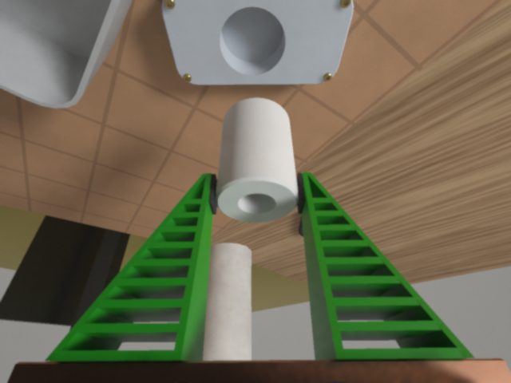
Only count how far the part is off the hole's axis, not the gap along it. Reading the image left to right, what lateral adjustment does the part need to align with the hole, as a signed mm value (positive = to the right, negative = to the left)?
-2 mm
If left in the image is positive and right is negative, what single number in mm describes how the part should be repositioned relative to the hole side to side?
+2 mm
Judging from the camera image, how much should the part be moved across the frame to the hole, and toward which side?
2 mm toward the left
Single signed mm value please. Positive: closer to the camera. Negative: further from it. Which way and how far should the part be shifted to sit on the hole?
24
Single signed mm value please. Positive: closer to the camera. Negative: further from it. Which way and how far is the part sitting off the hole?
-24
